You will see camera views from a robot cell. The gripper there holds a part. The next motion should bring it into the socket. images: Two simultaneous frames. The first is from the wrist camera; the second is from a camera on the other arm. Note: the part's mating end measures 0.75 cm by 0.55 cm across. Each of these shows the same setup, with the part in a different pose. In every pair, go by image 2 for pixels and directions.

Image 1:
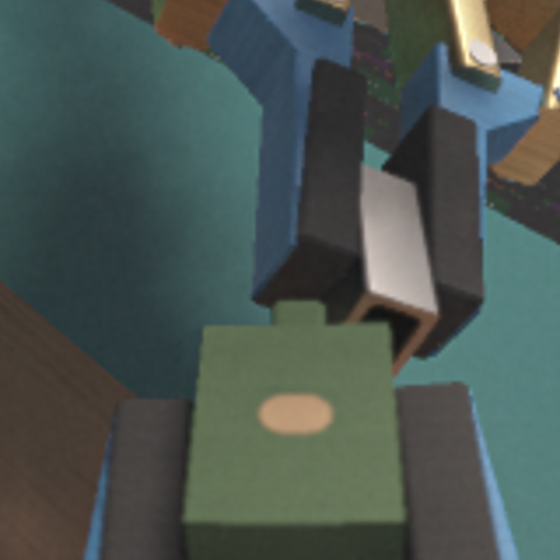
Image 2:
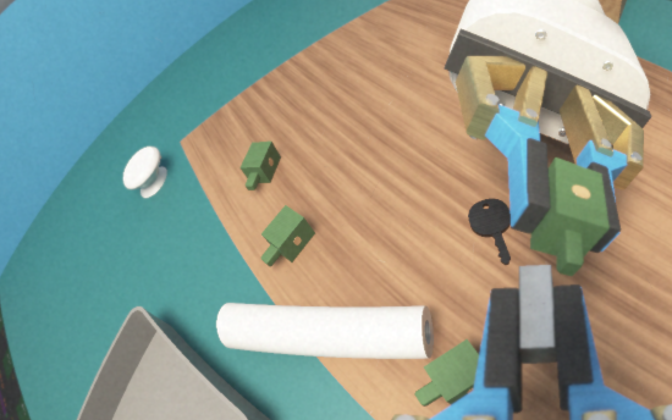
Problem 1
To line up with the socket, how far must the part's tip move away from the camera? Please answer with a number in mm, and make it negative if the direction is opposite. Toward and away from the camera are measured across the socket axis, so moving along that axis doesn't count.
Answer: -0.4
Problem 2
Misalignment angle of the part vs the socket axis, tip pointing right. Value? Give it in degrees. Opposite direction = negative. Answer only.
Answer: -2
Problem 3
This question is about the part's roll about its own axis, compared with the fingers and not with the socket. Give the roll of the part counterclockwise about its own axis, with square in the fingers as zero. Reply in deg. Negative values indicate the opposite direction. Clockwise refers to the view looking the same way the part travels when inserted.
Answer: -2
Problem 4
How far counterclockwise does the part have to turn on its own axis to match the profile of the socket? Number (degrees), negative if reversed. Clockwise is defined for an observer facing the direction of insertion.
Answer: -27

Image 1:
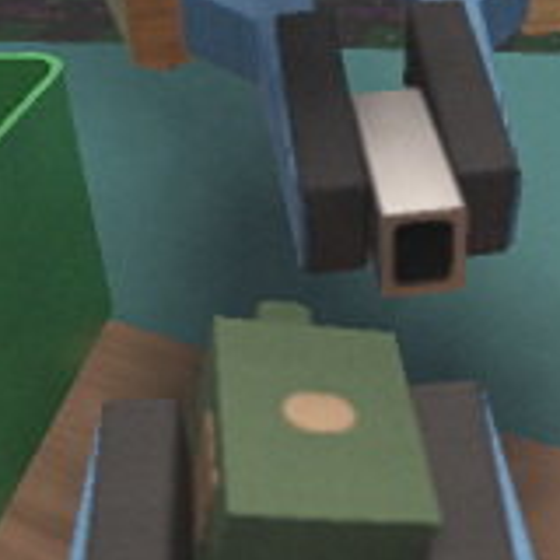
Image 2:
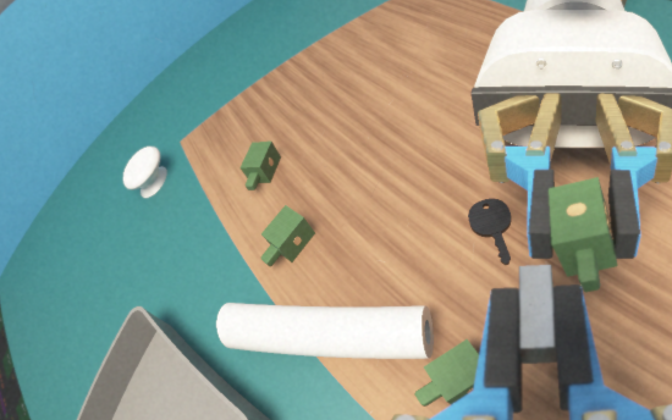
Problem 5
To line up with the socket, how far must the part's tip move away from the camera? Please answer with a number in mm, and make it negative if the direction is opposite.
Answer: -8.0
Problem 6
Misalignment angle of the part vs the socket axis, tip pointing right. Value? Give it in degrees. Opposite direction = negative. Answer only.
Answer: 0
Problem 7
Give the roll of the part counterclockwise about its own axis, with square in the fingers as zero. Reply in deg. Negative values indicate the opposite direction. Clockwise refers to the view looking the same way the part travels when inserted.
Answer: -15
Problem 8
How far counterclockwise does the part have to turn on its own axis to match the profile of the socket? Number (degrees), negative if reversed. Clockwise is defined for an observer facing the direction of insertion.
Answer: 15

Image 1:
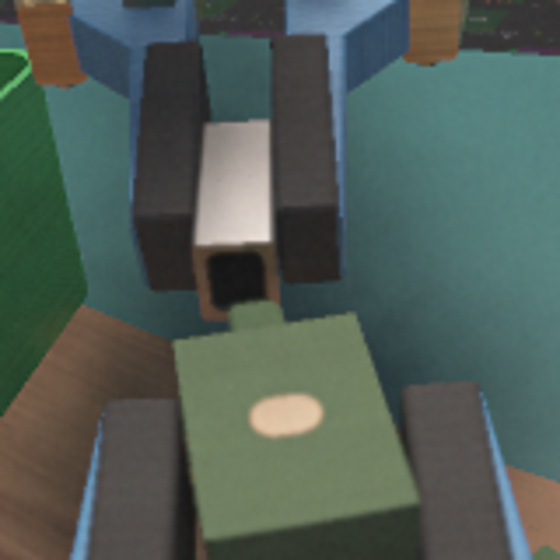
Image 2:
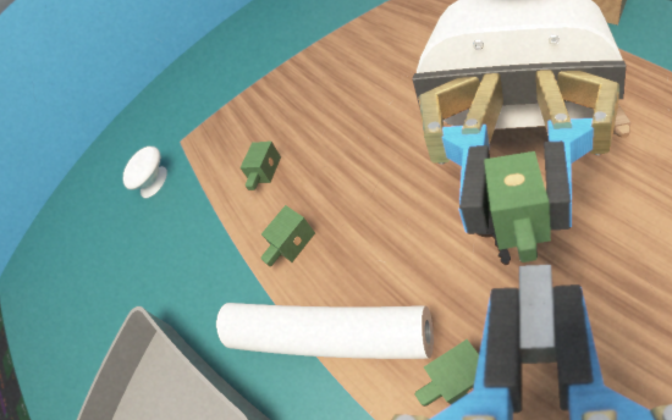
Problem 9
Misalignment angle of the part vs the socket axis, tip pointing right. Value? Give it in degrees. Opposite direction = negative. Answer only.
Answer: 9
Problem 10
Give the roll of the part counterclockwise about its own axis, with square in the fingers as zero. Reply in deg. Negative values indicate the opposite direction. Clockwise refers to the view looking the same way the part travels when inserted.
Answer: 0
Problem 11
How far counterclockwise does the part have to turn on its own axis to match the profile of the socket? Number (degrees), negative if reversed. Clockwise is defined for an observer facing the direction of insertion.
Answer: 1

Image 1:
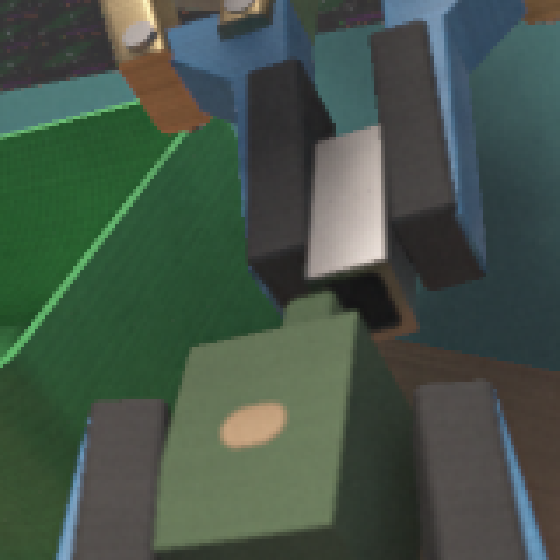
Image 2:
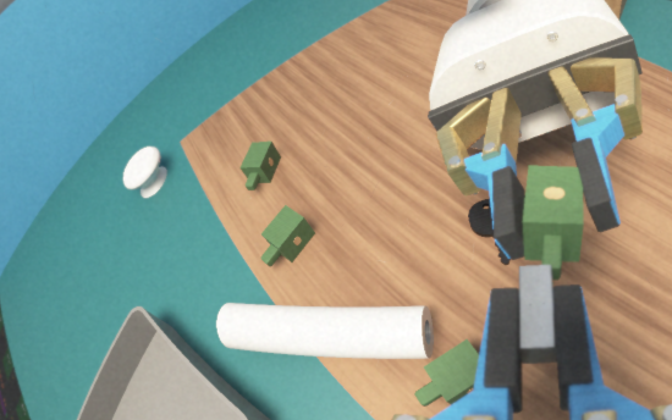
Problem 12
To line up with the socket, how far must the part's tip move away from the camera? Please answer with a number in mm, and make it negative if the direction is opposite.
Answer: 0.3
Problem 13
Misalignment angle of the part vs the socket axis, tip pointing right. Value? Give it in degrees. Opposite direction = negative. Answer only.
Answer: -5
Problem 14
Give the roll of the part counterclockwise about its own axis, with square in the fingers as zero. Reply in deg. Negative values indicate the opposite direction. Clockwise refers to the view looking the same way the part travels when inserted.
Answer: 21
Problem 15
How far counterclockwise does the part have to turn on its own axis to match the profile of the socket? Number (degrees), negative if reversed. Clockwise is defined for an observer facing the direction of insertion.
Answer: -2
